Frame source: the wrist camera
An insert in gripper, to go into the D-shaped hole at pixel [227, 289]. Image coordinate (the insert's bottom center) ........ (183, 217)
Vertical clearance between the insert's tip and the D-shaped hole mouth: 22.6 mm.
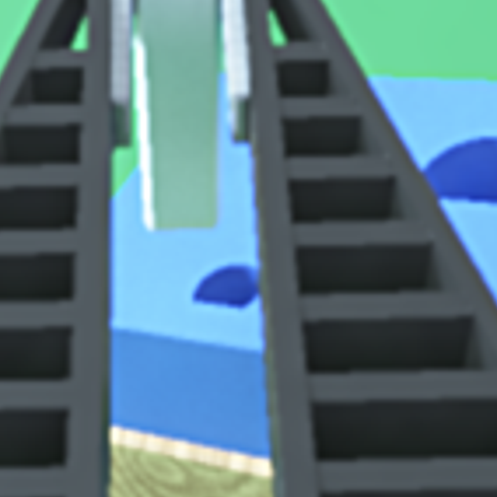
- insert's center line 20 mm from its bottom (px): (180, 96)
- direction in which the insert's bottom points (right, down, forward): [0.04, 0.68, 0.73]
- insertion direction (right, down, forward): [0.34, 0.76, 0.55]
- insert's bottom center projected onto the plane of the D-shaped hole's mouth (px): (240, 350)
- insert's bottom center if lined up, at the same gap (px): (172, 160)
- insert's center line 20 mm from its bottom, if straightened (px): (125, 83)
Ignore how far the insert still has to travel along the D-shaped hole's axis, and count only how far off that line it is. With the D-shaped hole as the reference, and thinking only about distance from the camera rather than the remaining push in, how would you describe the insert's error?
Closer to the camera than the target
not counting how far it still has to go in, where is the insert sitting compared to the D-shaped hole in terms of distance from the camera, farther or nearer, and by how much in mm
nearer, 12.0 mm
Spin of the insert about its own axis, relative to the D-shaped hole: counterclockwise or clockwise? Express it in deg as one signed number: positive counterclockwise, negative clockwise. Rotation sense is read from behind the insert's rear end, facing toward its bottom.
29
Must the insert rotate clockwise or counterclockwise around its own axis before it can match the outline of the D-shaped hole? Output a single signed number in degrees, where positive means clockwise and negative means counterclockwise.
29
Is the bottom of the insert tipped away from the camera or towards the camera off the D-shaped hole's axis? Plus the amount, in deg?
15° away
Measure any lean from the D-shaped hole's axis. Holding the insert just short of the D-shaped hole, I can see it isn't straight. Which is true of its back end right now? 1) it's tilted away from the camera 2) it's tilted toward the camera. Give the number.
2
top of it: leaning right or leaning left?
right
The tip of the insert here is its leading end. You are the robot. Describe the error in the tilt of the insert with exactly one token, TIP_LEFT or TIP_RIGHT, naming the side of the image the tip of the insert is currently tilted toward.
TIP_LEFT
